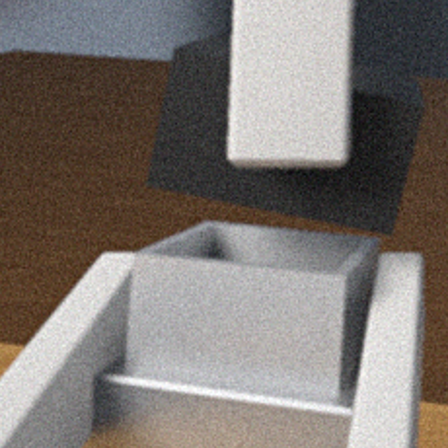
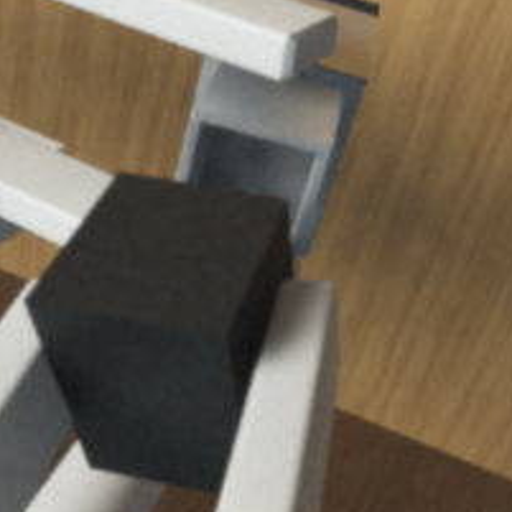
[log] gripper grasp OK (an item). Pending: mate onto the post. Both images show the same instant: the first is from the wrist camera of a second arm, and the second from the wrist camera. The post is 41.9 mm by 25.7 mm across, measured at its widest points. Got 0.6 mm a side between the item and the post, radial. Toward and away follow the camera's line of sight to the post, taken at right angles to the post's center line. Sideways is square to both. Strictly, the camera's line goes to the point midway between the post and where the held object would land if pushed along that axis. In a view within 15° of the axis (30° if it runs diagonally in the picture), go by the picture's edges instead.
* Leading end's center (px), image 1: [286, 184]
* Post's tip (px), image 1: [267, 245]
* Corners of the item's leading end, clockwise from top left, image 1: [145, 186], [198, 142], [391, 183], [391, 236]
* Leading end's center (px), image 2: [217, 273]
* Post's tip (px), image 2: [239, 215]
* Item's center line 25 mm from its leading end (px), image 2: [151, 406]
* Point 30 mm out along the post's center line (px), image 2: [195, 334]
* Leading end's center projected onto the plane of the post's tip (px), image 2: [234, 228]
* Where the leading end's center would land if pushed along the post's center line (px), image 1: [281, 247]

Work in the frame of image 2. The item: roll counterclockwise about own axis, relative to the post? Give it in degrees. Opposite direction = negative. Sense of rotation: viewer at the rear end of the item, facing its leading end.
+14.7

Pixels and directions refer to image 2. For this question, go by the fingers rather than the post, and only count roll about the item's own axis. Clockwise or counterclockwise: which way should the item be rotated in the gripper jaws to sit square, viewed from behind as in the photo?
Counterclockwise

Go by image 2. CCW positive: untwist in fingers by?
+2.5°

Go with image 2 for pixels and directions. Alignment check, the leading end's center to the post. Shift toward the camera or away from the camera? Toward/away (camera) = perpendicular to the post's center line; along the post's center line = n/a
Toward

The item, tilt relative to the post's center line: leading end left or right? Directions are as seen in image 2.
Right

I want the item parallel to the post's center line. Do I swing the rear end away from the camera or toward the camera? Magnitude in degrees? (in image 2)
Toward, 12.6°
